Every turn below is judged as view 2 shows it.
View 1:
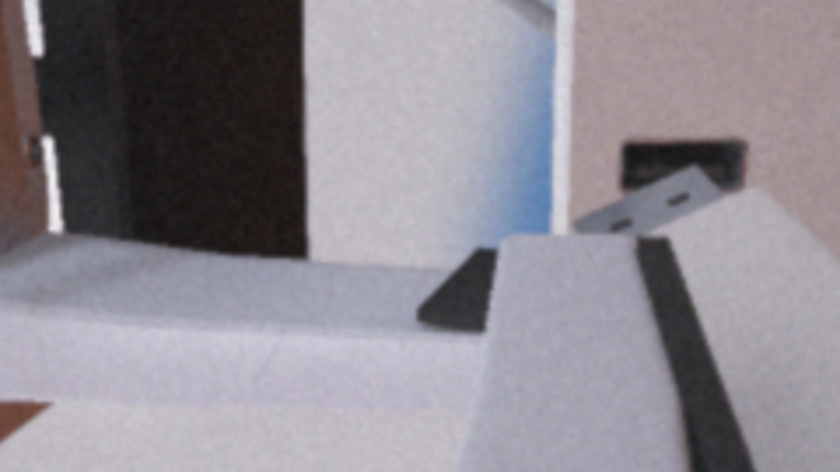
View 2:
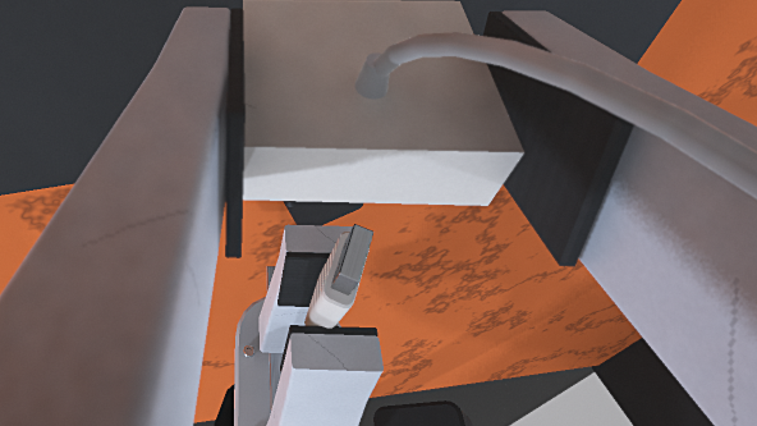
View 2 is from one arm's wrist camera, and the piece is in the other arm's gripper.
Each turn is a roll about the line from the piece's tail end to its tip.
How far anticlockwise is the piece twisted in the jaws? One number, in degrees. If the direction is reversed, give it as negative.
-22
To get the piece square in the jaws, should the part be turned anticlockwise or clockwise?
anticlockwise
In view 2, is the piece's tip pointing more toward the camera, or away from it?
toward
